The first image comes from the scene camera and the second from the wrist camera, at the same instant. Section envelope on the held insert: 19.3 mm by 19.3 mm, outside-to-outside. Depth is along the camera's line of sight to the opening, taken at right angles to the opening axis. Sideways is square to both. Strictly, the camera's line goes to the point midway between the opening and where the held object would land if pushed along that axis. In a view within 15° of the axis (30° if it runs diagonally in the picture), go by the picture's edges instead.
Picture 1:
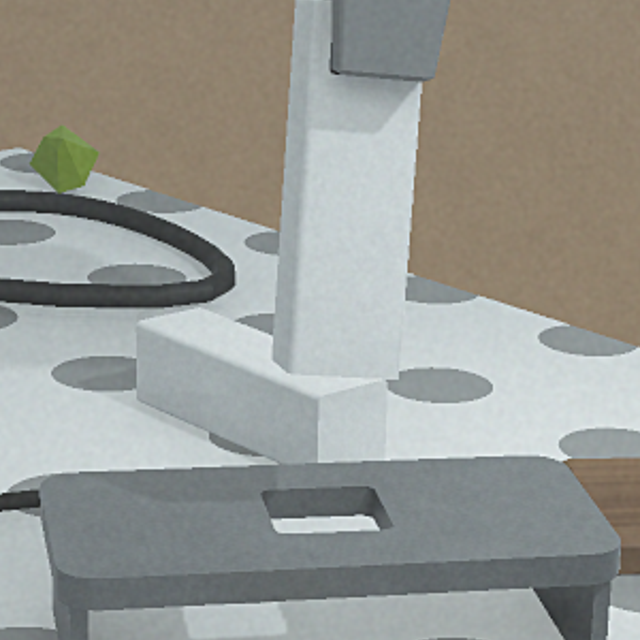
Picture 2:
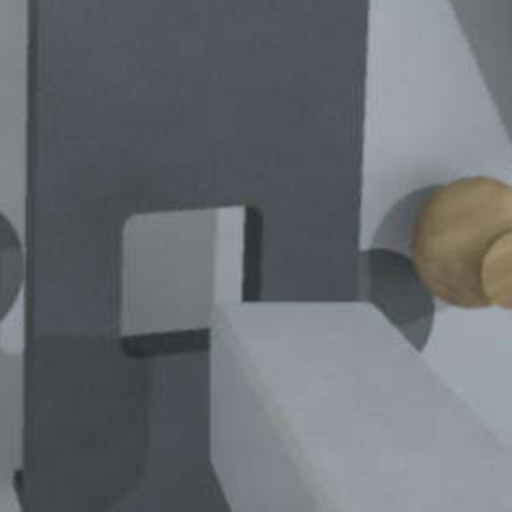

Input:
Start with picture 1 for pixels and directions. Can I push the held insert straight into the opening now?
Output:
No. Swing the held insert's rear end 3° left and 11° to the near side, pivoting on its tip. Shift the held insert 0.8 mm left and 0.9 mm to the far side. Then push it straight in.
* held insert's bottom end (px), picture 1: x=334, y=369
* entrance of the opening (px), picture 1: x=326, y=509
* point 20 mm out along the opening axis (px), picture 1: x=328, y=403
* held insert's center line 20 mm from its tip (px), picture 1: x=342, y=253
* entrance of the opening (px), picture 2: x=192, y=281
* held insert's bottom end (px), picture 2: x=295, y=387
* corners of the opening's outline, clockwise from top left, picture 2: x=123, y=215, x=263, y=204, x=259, y=345, x=120, y=359
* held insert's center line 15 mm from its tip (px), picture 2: x=345, y=465
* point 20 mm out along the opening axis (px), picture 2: x=259, y=361
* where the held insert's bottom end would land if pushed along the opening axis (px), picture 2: x=199, y=276
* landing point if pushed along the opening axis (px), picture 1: x=330, y=511
